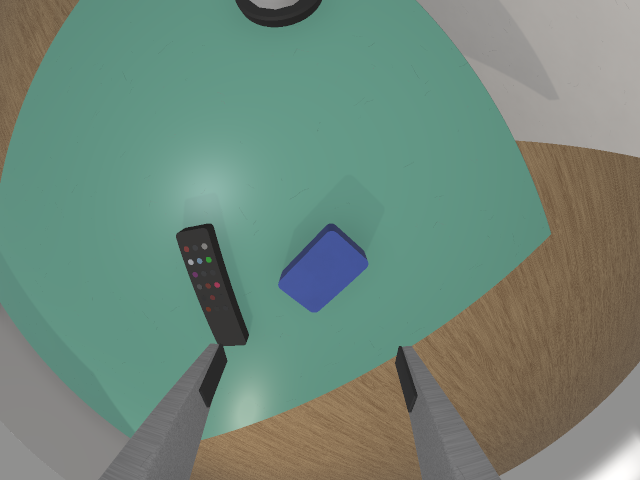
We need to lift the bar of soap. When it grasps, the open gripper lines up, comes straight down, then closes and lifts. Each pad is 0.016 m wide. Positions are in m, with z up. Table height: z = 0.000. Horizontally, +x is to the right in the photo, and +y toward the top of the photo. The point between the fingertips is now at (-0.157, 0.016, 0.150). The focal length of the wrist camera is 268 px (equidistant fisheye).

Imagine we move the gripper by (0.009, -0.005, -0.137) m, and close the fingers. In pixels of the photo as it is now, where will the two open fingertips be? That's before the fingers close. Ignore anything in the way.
(273, 267) and (374, 266)

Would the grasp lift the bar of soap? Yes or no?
Yes
